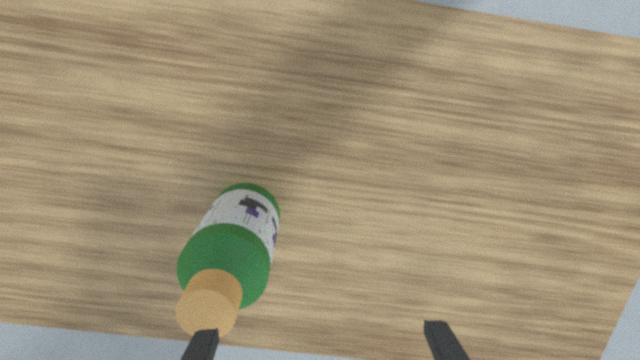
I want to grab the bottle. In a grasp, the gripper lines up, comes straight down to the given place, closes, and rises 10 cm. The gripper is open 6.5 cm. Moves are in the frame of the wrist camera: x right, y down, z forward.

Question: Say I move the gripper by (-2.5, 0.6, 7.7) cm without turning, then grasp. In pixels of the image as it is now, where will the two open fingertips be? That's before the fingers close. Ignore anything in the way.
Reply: (210, 285) and (334, 280)

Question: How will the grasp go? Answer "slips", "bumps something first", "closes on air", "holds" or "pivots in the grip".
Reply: bumps something first

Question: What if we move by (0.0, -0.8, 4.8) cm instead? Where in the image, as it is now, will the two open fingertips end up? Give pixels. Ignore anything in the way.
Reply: (249, 271) and (394, 265)

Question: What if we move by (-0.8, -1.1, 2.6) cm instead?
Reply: (215, 279) and (384, 272)

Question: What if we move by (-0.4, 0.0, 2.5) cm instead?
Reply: (226, 307) and (396, 301)

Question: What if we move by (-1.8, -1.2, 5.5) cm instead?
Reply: (211, 260) and (352, 255)
